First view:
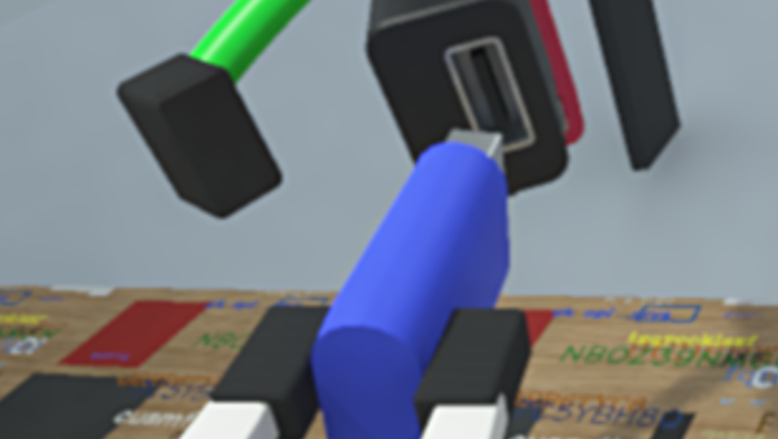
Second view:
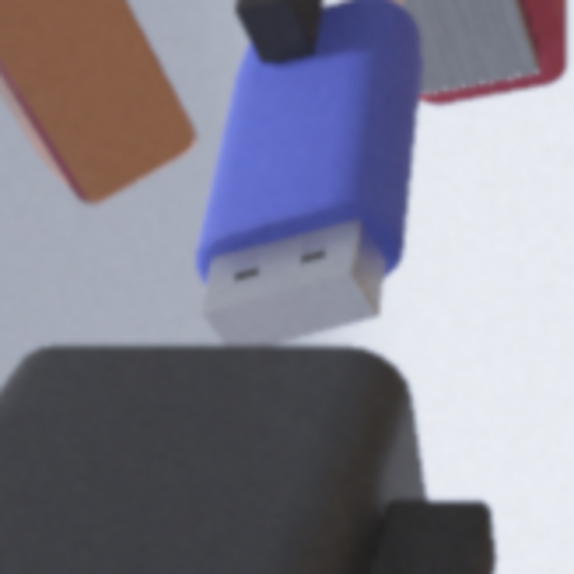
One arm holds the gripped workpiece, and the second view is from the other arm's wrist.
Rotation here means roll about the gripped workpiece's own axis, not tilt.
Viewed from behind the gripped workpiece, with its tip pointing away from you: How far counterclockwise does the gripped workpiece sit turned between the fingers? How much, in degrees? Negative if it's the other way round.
-5.4
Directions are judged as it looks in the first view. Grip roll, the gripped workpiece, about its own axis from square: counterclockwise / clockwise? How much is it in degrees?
clockwise, 5.4°
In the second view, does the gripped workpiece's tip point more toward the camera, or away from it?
toward
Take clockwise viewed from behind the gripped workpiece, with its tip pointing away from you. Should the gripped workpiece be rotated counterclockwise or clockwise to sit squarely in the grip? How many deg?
counterclockwise, 5.4°
